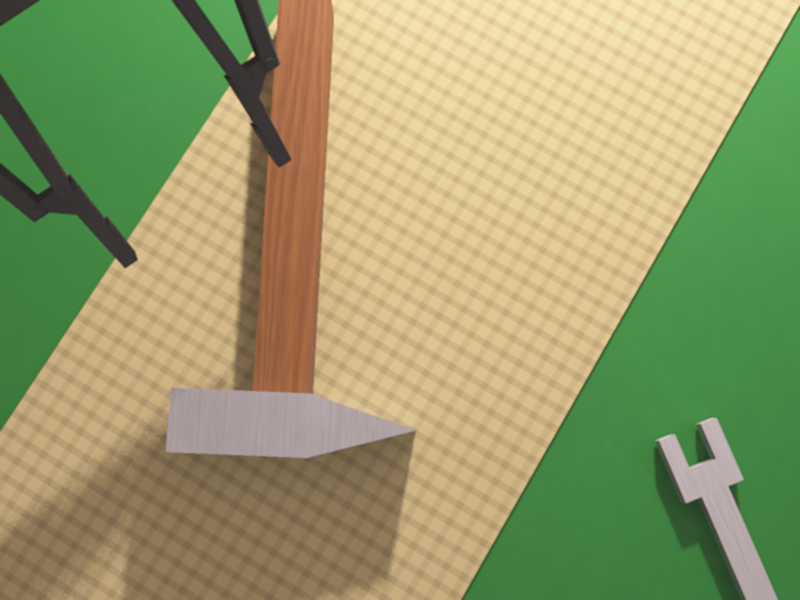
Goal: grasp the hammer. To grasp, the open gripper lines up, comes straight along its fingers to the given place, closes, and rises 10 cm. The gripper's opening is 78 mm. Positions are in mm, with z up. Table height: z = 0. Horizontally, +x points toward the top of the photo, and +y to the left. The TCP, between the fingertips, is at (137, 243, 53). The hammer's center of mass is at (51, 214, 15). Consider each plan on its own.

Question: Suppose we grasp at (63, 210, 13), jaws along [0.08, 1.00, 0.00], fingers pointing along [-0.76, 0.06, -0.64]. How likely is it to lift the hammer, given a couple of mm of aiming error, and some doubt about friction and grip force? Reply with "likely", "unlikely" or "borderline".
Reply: likely

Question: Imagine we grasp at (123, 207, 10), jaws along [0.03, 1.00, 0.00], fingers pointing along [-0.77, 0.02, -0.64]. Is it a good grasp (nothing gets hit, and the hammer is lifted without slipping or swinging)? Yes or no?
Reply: No

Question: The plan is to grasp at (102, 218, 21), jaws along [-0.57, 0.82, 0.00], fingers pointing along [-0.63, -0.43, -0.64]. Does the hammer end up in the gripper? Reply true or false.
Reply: false

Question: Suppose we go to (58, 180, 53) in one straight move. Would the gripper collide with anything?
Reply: No

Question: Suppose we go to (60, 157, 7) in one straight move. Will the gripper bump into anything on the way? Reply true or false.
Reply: true

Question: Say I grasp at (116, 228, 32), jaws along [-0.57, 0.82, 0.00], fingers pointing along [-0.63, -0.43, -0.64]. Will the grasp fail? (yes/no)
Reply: yes

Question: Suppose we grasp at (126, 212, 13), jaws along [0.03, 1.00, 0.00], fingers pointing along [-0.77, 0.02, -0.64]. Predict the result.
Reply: It swings in the fingers, since they grip too far from its center of mass.

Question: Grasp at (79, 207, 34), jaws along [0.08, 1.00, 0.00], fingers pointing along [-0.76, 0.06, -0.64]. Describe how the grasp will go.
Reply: The fingers miss it, and close on air.

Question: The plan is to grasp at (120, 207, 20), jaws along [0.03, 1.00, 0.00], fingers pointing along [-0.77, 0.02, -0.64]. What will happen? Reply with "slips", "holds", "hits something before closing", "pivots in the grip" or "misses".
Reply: pivots in the grip

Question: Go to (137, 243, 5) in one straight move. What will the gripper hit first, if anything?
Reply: The hammer

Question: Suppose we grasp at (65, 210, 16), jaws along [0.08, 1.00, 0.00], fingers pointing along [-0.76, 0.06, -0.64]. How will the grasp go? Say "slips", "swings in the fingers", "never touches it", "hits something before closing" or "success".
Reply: success

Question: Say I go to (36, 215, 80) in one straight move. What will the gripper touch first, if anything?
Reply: Nothing

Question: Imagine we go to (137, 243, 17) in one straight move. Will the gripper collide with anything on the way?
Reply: Yes
